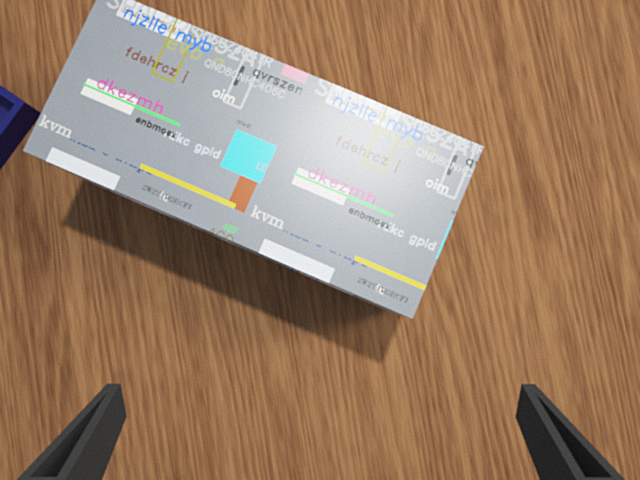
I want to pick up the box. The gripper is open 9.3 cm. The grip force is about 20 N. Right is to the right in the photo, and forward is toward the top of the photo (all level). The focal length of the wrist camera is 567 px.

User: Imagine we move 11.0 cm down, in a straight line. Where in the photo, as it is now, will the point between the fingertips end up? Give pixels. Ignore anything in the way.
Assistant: (320, 351)

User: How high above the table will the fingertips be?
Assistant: 8.7 cm

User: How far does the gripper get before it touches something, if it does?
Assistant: All the way

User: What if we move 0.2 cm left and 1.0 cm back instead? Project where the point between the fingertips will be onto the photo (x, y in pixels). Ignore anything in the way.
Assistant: (313, 443)

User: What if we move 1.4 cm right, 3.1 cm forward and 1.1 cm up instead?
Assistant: (384, 266)
